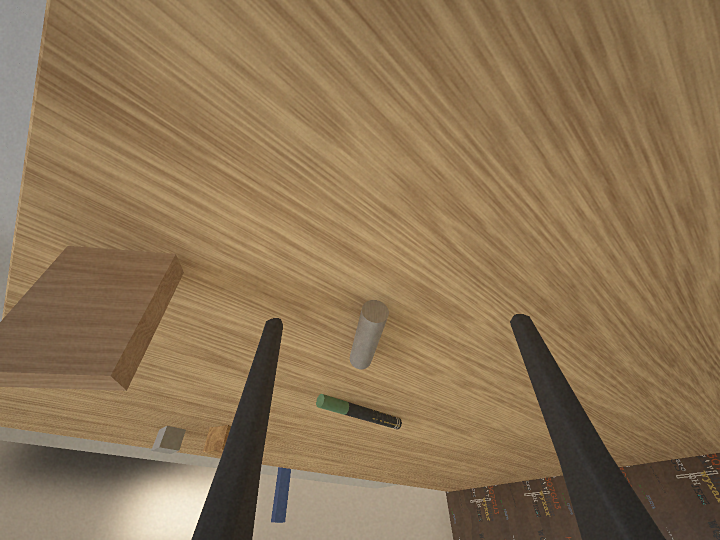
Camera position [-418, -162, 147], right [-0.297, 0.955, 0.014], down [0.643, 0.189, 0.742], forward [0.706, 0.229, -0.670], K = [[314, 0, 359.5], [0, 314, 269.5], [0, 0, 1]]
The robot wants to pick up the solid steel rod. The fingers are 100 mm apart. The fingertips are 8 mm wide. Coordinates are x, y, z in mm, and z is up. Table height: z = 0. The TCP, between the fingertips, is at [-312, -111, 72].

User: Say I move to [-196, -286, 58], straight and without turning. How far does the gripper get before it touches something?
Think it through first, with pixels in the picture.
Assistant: Path of the gripper's tip: [397, 320] to [50, 358]
Height above the table: 72 mm to 58 mm
After 84 mm, a finger hits the tall wooden block at [110, 375].
Answer: About 84 mm
